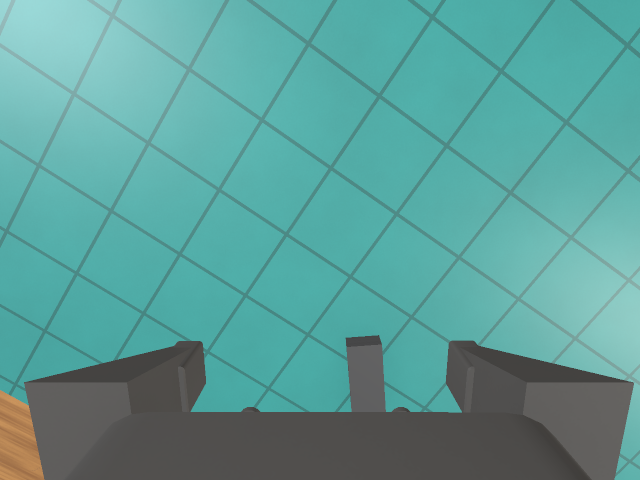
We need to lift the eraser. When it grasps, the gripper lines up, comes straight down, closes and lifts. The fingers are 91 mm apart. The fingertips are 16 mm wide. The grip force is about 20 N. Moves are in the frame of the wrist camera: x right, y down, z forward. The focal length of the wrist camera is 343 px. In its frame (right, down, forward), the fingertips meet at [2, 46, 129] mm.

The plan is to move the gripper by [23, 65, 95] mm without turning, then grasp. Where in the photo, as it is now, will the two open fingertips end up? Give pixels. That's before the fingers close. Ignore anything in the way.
[289, 410] and [428, 410]

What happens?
It's held firmly, and lifts cleanly.
